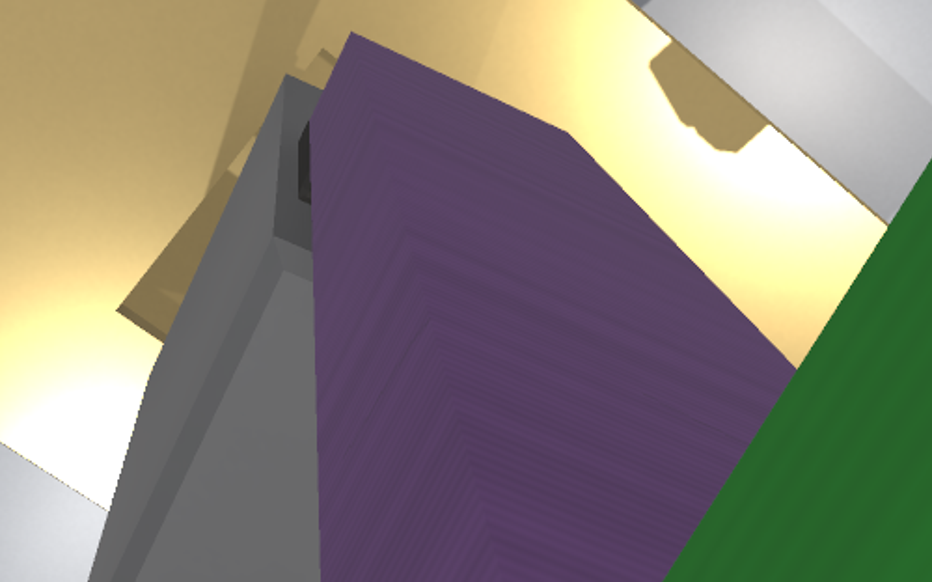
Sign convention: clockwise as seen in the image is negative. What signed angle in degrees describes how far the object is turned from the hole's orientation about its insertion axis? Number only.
14

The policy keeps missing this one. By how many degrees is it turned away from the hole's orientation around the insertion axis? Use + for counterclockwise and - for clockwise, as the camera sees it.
14°

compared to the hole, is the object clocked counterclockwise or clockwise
counterclockwise

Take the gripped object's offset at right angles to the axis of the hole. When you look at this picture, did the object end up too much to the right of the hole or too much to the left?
right

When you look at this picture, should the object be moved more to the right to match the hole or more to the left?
left
